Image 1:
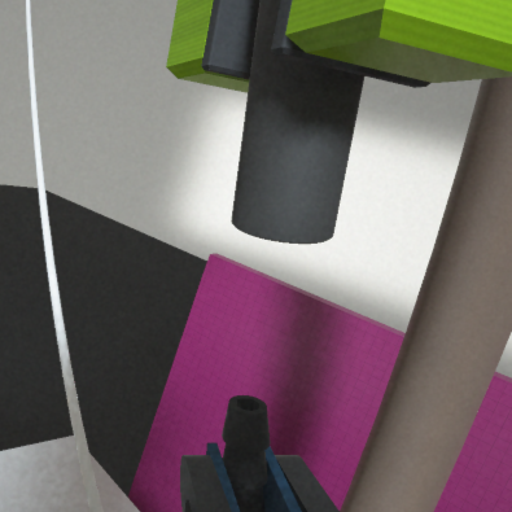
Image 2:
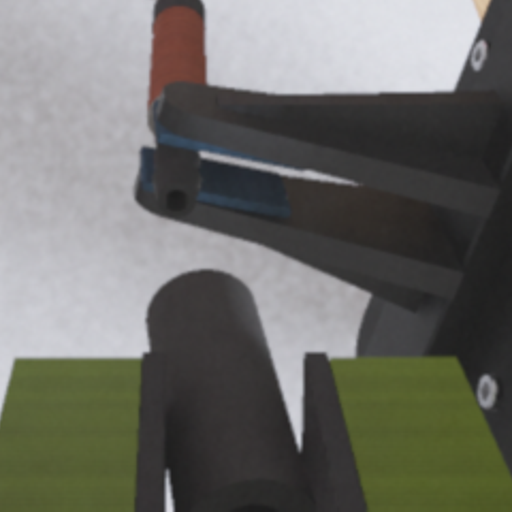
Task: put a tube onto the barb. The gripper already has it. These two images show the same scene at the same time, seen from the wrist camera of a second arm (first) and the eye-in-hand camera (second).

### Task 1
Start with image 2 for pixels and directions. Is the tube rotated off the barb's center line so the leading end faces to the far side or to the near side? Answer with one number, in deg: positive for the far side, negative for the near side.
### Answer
1
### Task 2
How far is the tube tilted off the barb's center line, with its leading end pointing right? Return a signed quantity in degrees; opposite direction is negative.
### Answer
-7
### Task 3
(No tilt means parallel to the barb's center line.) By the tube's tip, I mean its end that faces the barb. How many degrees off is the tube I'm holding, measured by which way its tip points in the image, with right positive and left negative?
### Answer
-7°
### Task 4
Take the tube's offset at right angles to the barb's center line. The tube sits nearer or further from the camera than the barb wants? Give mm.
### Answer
Nearer, 1 mm.
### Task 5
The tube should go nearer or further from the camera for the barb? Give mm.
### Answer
Further, 1 mm.
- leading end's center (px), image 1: (280, 228)
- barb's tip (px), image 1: (247, 404)
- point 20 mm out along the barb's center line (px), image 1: (255, 272)
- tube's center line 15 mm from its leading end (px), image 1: (299, 113)
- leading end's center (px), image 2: (201, 315)
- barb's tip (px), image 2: (176, 200)
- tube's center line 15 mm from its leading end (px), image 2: (221, 404)
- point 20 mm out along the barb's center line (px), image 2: (175, 289)
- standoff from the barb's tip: 27 mm
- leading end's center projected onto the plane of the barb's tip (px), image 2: (198, 191)
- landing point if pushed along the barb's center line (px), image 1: (267, 413)
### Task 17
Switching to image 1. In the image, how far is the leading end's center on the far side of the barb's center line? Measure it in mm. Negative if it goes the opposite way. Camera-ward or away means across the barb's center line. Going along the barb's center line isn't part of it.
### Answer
-2
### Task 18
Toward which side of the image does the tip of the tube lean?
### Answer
Left
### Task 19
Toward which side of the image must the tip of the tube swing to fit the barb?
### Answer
Right
